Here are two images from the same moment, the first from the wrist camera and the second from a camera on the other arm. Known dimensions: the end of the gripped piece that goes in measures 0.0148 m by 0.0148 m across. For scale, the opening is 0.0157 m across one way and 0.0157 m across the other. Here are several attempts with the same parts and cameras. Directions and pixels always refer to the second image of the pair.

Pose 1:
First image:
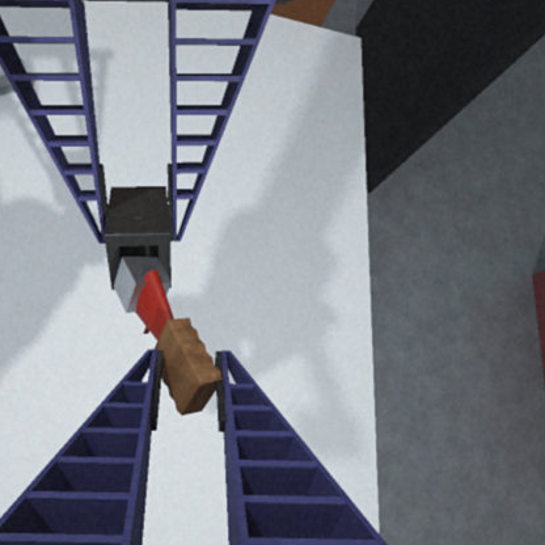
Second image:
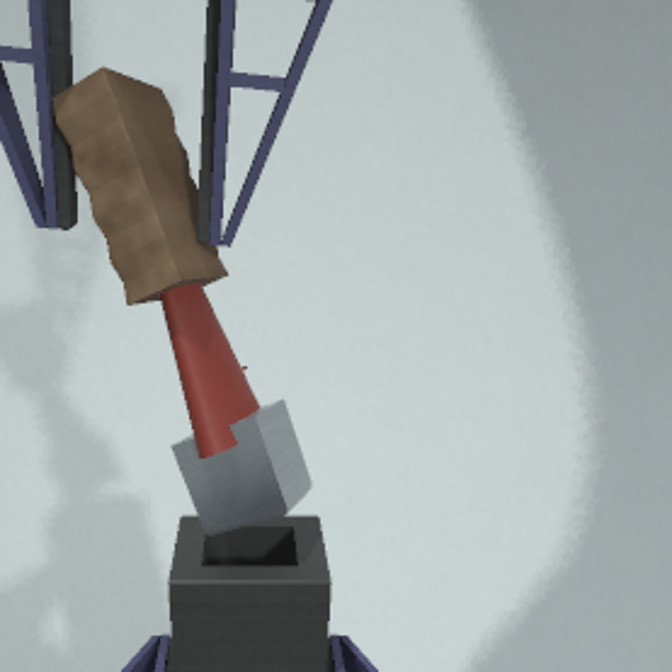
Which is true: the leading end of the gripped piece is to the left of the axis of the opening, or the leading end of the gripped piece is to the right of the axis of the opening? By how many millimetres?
Right, 1.9 mm

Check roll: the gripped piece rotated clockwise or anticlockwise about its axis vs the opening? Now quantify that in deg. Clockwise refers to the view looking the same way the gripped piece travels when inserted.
Clockwise, 18 deg

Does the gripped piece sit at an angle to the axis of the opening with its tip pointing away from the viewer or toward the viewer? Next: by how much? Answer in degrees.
Toward, 12 deg

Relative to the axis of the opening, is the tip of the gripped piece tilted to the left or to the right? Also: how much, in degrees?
Right, 20 deg
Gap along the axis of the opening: 6.2 mm

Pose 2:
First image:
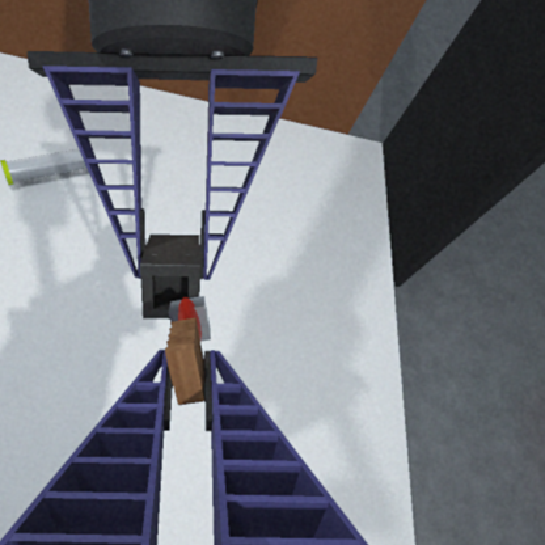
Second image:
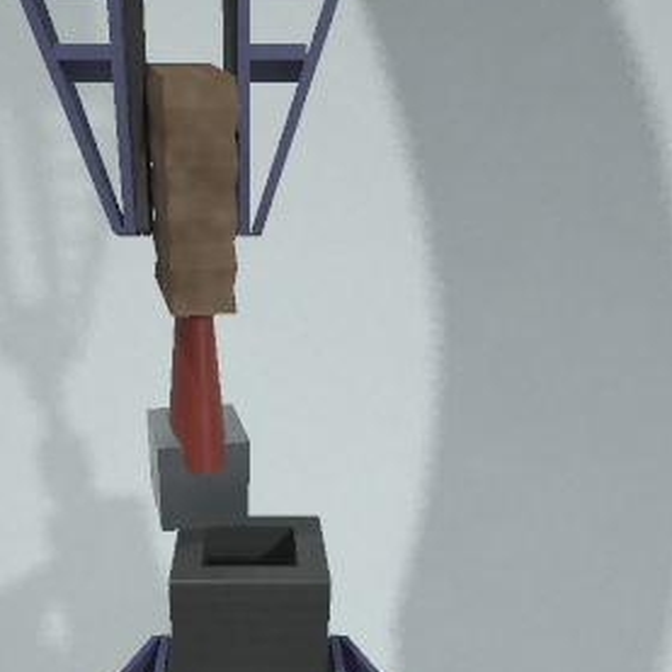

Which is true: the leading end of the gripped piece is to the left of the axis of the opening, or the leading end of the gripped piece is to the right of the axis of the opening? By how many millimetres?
Left, 8.8 mm

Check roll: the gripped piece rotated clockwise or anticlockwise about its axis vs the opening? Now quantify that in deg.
Anticlockwise, 12 deg

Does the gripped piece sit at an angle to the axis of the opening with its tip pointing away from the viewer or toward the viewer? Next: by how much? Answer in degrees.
Away, 8 deg

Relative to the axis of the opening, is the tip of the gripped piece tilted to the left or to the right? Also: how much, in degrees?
Left, 1 deg
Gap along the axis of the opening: 3.6 mm

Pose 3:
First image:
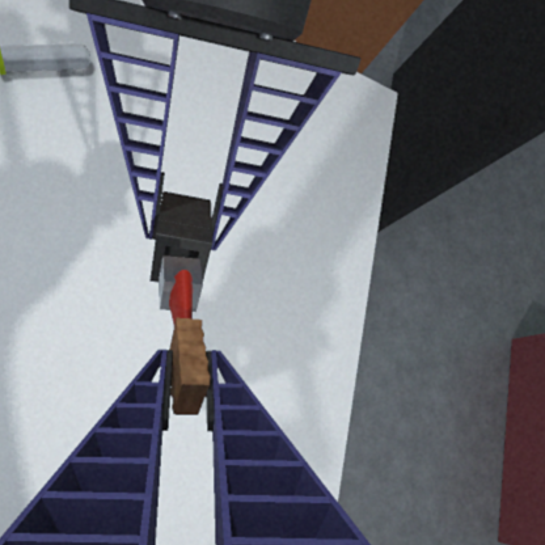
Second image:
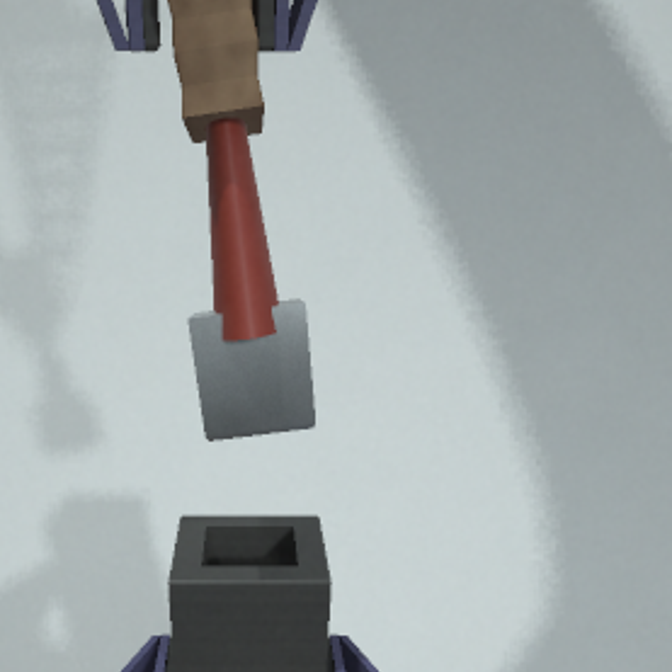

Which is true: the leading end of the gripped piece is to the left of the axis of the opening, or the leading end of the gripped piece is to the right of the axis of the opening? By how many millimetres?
Right, 1.5 mm

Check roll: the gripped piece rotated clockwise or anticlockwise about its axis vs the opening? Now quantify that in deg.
Anticlockwise, 1 deg

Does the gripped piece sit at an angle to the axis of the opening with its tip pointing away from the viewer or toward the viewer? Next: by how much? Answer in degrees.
Toward, 7 deg

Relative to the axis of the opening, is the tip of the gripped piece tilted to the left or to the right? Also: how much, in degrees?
Right, 7 deg
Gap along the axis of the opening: 23.9 mm

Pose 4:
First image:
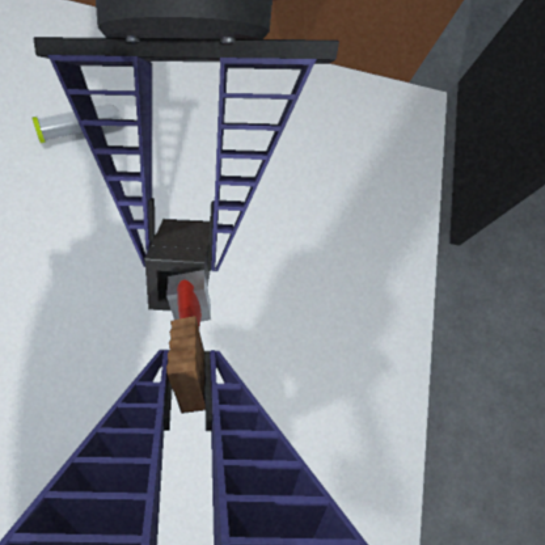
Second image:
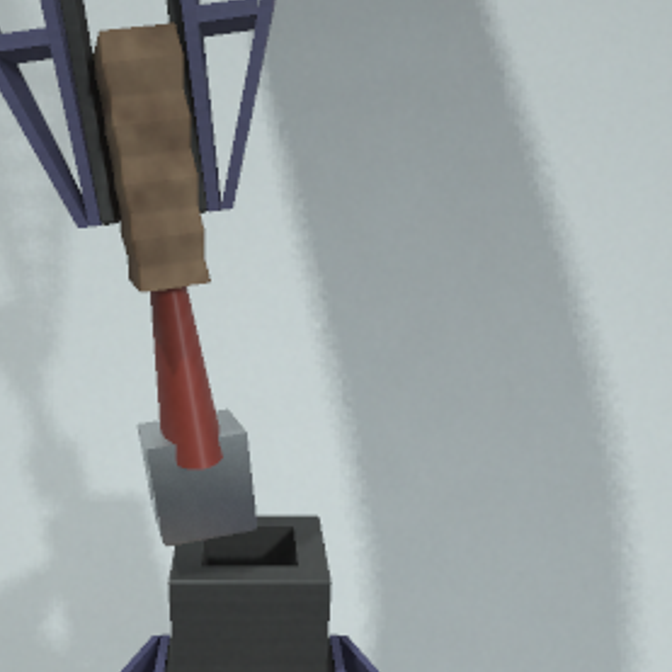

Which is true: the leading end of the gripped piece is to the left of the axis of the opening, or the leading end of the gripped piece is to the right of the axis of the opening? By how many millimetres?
Left, 7.6 mm

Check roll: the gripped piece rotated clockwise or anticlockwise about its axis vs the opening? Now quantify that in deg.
Anticlockwise, 12 deg

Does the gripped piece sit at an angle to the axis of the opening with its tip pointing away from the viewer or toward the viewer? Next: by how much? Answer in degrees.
Toward, 2 deg

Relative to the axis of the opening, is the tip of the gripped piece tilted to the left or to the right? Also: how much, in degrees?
Right, 6 deg
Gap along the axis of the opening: 6.0 mm
